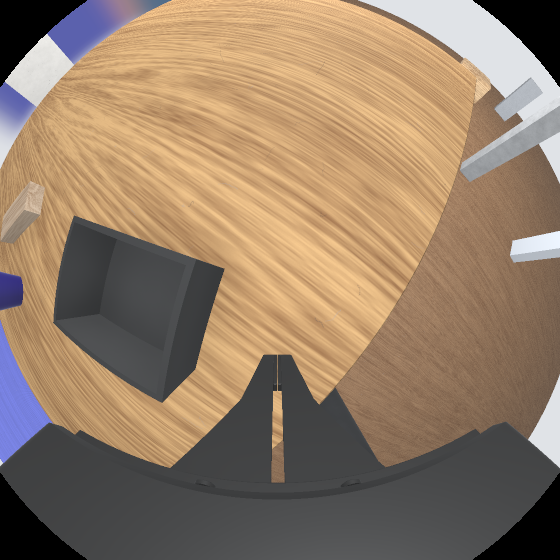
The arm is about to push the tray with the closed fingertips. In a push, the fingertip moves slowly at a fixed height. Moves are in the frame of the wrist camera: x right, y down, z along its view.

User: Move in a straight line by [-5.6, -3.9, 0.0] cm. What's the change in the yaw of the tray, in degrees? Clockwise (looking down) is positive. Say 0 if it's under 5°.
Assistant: -7

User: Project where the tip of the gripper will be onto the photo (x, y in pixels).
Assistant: [193, 297]

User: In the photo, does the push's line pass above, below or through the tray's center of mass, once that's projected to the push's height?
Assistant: Above it

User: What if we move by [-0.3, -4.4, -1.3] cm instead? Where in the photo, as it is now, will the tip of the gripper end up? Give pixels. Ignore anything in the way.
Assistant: [271, 291]
